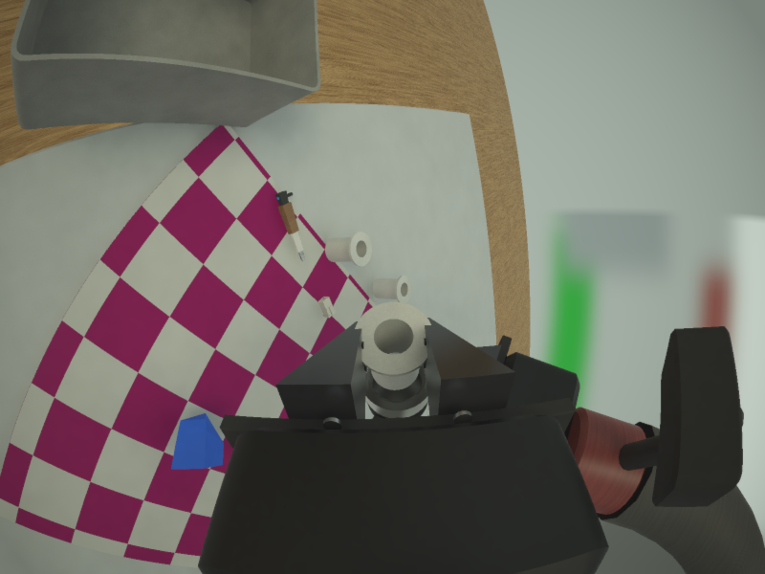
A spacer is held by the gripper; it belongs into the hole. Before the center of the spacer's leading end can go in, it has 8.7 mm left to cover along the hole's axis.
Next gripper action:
It's lined up and straight, so slide it straight in.
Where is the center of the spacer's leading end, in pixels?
(395, 367)
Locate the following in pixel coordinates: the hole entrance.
(396, 373)
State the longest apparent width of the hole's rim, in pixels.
55 px
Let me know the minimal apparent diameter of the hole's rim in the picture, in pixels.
51 px
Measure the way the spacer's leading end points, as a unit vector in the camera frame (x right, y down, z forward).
[0.05, 0.56, 0.83]
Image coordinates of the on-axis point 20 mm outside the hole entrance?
(396, 358)
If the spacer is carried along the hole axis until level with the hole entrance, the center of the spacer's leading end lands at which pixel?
(395, 373)
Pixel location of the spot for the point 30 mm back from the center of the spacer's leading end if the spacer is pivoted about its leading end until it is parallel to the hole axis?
(393, 338)
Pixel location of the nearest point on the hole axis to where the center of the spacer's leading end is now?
(396, 367)
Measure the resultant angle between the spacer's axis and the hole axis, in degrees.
0°
